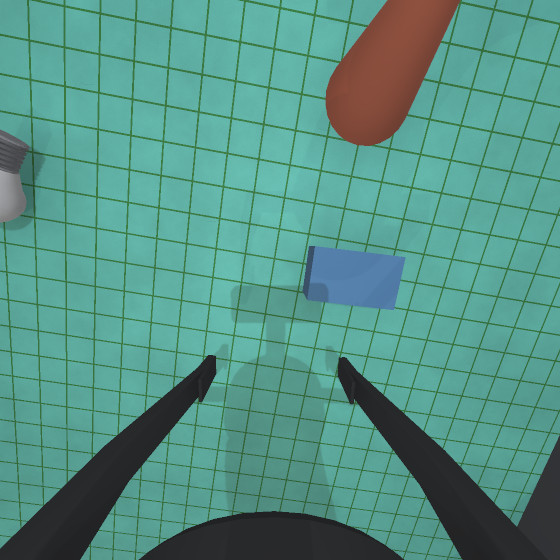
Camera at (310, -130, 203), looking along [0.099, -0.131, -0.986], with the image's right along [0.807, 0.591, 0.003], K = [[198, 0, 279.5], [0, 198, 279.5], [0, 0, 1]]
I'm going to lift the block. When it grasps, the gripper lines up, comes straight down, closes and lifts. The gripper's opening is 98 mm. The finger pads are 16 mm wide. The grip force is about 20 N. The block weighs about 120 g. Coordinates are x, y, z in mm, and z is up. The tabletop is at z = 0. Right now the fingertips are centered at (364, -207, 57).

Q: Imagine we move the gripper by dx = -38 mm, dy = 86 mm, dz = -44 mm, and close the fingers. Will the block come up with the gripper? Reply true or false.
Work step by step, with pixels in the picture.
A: Open fingertips: (246, 248) and (350, 250)
Their height above the table: 13 mm
Way in: a finger hits the block at (361, 251).
Answer: false

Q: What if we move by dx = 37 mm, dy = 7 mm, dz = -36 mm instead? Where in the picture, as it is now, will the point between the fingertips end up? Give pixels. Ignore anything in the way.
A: (312, 358)

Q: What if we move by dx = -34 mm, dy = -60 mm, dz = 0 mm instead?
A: (201, 397)

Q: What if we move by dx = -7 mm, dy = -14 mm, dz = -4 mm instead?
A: (260, 370)

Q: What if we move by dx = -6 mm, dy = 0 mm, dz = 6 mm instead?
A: (271, 365)

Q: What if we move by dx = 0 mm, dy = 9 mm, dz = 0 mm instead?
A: (284, 357)
